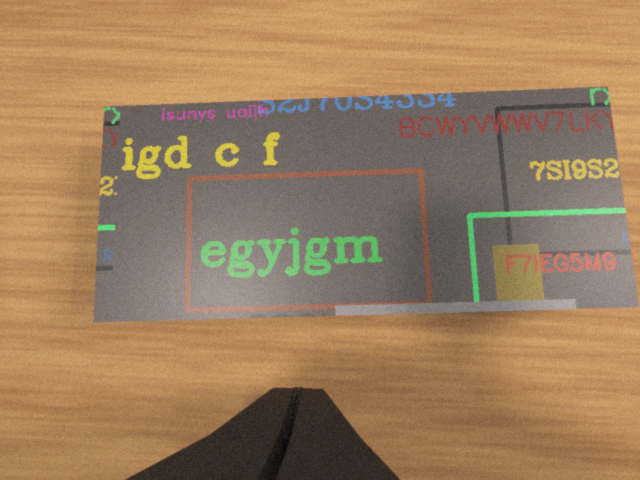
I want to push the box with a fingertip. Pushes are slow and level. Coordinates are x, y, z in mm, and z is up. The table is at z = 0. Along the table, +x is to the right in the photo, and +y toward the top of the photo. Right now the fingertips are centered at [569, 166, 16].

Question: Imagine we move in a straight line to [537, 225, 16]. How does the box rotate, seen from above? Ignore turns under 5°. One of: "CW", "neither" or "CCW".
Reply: CW

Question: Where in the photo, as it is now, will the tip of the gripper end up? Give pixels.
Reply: [212, 229]

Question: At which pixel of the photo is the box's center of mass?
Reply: [354, 210]

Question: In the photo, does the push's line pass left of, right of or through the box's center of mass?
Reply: Left of it
